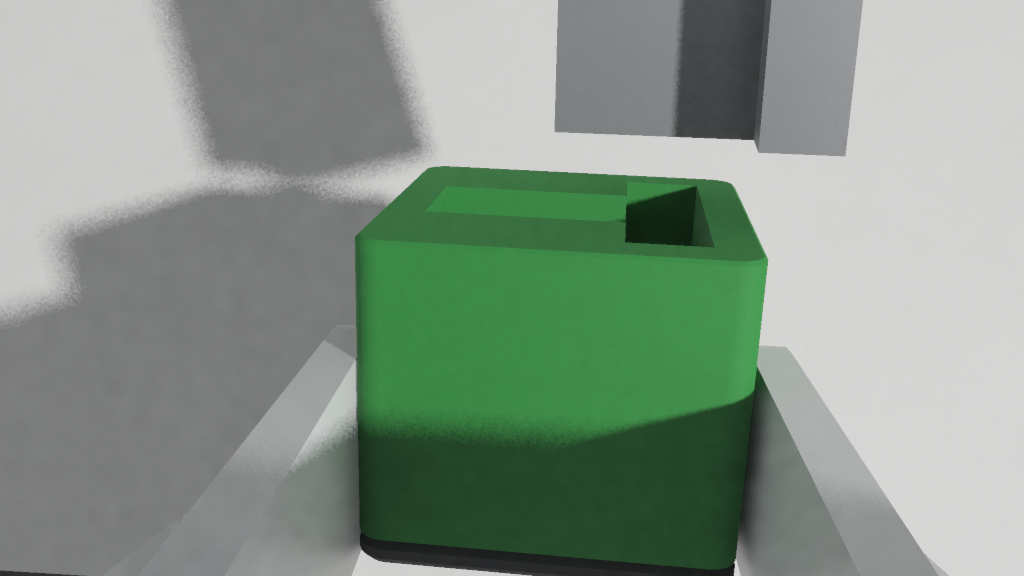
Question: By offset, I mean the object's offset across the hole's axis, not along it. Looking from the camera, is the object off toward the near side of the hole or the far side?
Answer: Far side
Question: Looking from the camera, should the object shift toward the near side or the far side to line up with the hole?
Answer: Near side
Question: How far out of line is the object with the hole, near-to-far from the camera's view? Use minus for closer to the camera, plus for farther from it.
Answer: +6.0 mm
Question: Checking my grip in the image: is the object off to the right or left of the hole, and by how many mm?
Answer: Right, 13.3 mm
